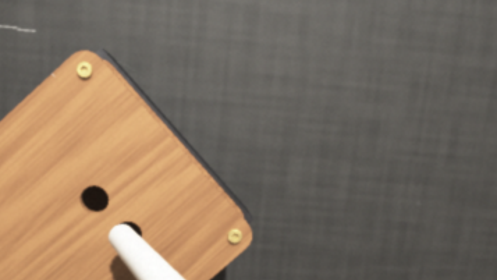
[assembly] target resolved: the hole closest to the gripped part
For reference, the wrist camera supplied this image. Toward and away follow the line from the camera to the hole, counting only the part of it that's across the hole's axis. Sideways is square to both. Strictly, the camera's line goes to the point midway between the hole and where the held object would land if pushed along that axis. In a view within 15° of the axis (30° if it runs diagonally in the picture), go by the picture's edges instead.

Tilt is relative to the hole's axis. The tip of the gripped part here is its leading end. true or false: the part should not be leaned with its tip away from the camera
true
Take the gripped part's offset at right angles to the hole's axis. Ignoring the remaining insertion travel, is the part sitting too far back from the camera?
No.
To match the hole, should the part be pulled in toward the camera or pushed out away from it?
Pushed out
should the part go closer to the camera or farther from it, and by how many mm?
farther from the camera, 2.8 mm
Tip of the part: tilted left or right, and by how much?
Left by 18.3°
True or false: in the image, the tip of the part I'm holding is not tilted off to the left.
False
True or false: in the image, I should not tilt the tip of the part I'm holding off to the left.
True
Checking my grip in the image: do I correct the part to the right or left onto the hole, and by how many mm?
Right, 1.4 mm
